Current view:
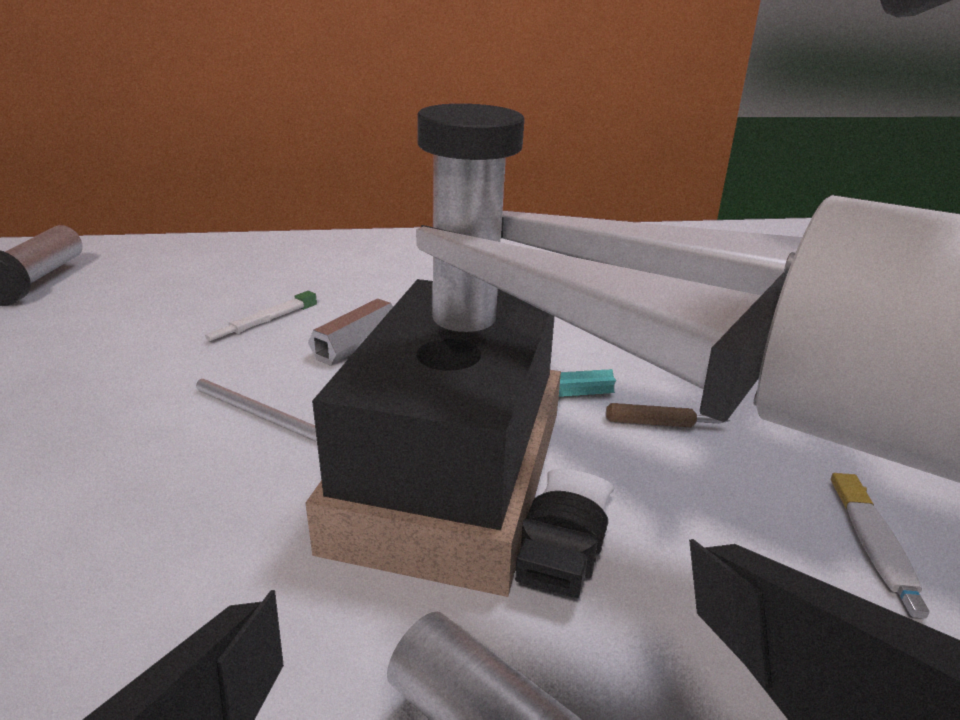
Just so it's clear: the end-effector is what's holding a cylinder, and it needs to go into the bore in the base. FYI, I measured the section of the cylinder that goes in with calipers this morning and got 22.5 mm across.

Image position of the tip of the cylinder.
(464, 316)
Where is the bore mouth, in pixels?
(448, 354)
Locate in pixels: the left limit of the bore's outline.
(416, 354)
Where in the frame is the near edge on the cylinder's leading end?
(464, 331)
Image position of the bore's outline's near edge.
(448, 370)
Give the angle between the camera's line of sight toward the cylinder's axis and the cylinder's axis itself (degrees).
62.6 degrees
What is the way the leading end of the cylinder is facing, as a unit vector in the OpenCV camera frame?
[-0.04, 0.86, 0.51]
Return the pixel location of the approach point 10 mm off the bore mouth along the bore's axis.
(448, 328)
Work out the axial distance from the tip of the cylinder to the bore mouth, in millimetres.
9.5 mm
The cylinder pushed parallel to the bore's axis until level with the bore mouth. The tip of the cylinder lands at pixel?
(463, 340)
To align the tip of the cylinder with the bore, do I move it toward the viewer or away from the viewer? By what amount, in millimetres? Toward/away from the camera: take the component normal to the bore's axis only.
toward, 10.5 mm
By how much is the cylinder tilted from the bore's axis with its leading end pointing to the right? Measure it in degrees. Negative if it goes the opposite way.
-1.1
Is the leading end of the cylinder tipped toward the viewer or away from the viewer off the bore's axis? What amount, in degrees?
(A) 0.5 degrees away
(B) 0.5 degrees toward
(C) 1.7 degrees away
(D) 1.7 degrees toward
C
